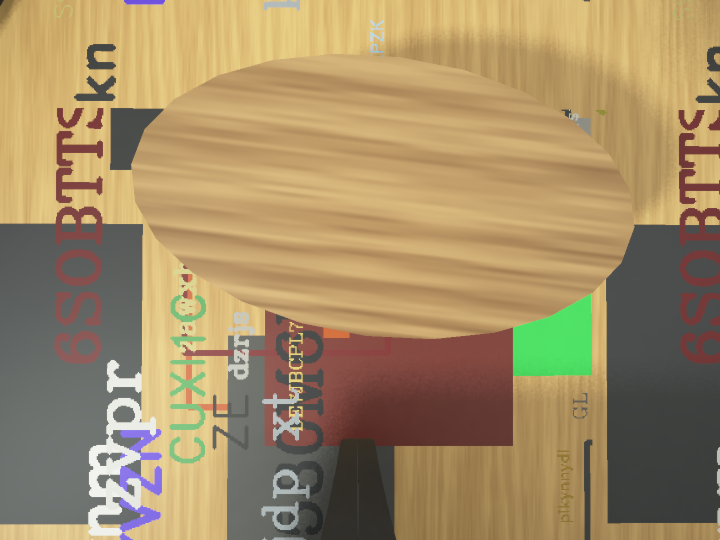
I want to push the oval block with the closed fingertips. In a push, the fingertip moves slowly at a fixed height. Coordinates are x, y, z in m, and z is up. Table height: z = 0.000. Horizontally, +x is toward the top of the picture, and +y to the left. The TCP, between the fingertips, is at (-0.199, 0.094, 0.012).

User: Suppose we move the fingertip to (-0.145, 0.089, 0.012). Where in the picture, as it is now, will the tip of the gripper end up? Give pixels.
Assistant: (373, 235)

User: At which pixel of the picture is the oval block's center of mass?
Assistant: (378, 211)

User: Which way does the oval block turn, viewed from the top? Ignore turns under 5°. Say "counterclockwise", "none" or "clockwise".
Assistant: none

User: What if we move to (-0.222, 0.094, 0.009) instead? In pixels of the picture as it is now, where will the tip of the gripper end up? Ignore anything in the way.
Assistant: (357, 526)
